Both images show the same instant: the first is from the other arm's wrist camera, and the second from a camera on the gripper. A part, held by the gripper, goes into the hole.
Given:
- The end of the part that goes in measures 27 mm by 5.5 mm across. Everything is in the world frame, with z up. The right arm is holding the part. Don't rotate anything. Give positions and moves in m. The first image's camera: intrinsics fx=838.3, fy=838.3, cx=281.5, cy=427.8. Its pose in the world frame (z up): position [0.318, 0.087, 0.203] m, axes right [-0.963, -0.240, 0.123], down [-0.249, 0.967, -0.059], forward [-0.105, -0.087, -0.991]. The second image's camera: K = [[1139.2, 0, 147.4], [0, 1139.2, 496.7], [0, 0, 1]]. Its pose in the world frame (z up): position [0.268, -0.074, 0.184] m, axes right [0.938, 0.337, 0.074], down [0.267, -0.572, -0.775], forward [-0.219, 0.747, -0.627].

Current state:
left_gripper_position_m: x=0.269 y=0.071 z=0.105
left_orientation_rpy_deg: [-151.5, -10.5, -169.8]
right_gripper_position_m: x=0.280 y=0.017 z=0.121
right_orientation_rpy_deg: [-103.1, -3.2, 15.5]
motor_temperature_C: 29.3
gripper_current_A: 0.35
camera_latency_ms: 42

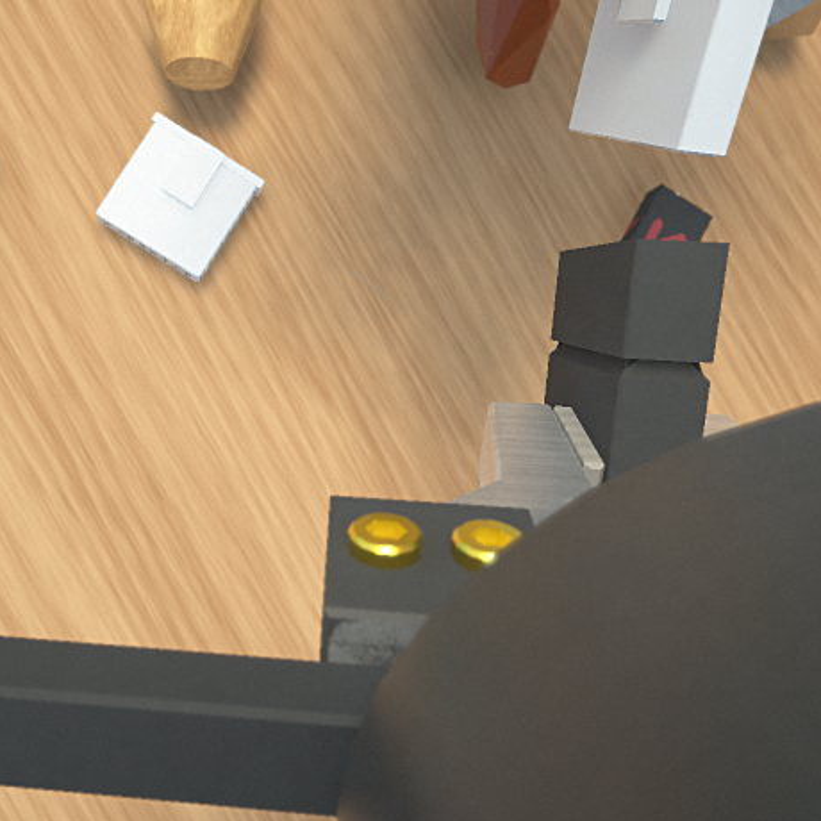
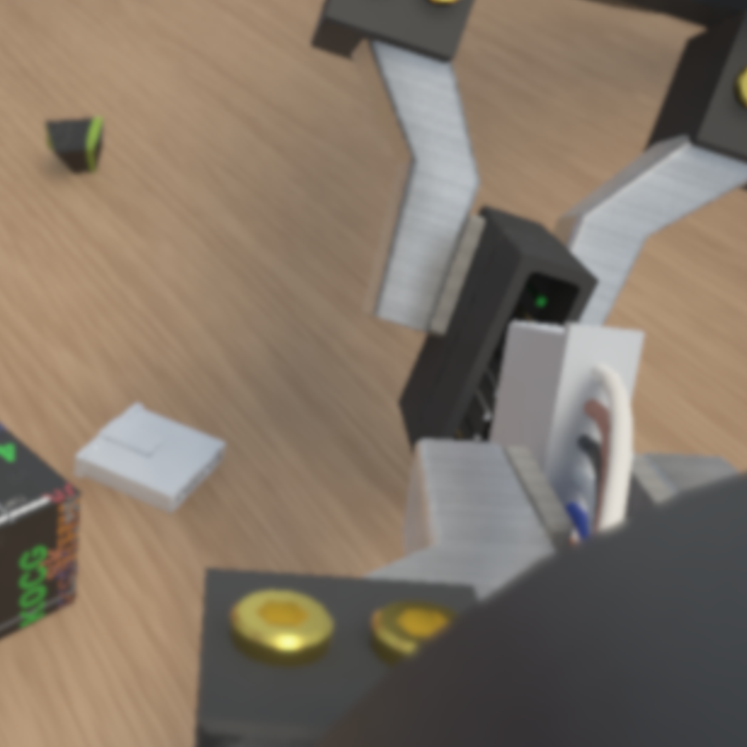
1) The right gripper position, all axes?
x=0.280 y=0.017 z=0.121
